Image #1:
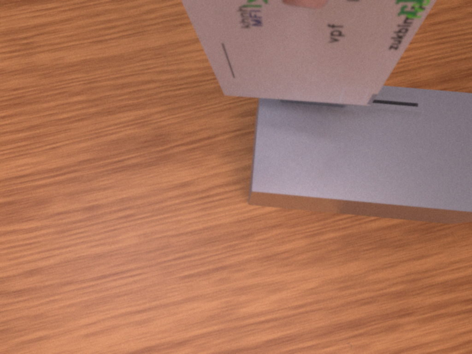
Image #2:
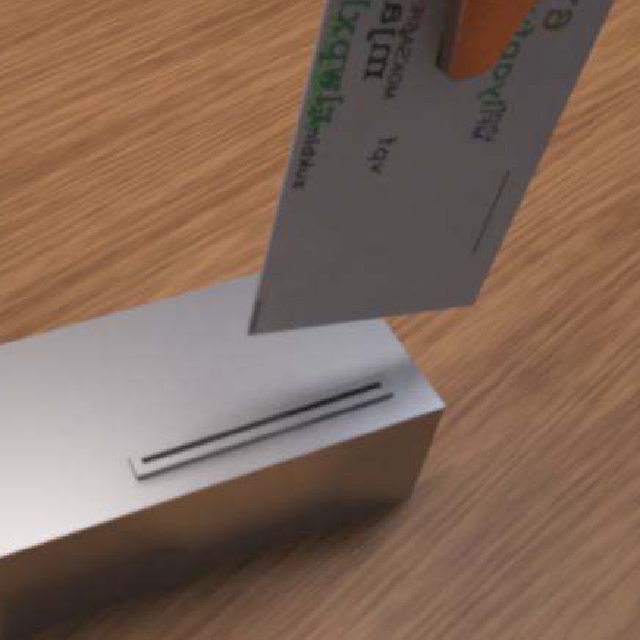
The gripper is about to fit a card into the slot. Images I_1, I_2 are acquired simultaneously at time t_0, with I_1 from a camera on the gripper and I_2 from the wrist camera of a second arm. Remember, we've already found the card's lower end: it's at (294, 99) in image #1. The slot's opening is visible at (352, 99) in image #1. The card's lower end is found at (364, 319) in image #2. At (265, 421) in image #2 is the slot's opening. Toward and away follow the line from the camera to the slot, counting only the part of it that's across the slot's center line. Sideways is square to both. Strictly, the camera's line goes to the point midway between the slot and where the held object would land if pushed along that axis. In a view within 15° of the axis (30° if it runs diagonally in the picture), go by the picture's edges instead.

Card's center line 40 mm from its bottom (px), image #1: (297, 32)
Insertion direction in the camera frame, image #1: [0.00, 0.23, 0.97]
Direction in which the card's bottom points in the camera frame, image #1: [0.16, 0.18, 0.97]
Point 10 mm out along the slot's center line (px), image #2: (269, 392)
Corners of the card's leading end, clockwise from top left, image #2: (251, 333), (465, 304), (467, 306), (253, 336)
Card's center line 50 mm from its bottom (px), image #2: (441, 103)
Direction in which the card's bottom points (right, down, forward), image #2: [-0.12, 0.72, 0.68]
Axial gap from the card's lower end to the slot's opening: 12 mm
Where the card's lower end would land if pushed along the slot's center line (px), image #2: (355, 356)
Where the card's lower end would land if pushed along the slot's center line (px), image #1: (289, 113)
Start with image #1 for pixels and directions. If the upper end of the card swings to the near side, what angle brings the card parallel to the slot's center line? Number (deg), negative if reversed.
-7
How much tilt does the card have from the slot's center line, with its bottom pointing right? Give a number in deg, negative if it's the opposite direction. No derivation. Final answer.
7
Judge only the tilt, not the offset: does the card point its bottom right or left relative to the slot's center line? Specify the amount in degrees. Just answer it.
Right, 7 degrees
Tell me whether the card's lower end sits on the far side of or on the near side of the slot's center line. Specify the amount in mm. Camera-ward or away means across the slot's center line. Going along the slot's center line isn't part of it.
Near side, 19 mm
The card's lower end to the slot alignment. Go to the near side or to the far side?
Far side
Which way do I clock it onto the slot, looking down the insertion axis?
Counterclockwise
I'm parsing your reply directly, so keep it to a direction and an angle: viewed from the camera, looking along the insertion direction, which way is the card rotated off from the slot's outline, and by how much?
clockwise 3°
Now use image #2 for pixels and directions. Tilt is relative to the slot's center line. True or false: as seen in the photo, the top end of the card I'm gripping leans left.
False
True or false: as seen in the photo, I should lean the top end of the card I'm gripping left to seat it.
True
